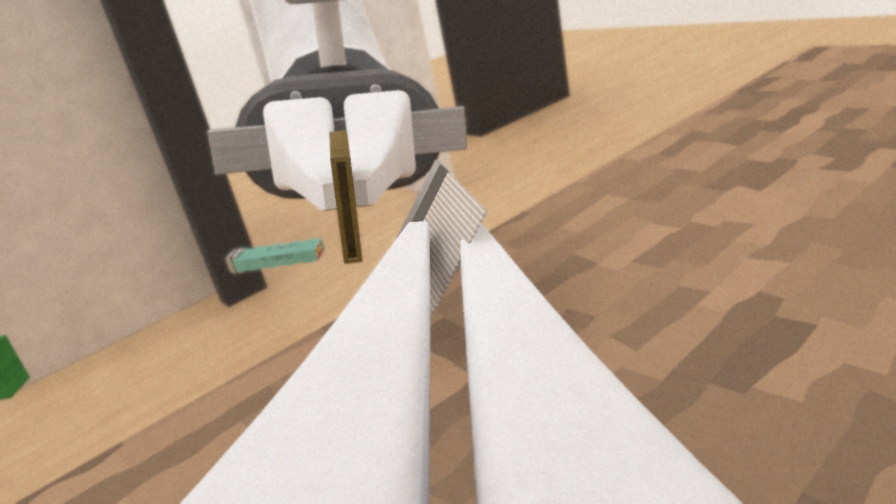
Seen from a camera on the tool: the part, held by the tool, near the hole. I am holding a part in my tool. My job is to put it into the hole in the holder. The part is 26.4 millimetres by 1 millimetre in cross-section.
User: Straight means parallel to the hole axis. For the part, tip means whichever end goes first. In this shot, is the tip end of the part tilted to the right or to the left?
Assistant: It's tilted to the left.
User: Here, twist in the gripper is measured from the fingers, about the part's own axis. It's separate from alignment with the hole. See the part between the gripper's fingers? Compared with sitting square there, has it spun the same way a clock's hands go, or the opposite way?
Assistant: It has spun the same way as a clock's hands, by 30°.
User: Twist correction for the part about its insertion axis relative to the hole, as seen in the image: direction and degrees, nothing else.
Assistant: counterclockwise 31°
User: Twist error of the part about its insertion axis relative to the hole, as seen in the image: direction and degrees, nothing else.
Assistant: clockwise 31°
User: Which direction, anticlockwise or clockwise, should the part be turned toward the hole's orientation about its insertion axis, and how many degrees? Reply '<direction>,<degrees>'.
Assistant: anticlockwise,31
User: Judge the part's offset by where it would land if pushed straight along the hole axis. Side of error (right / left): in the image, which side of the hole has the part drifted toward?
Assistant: Right
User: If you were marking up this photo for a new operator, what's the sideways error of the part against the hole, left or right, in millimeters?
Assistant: Right, 17.9 mm
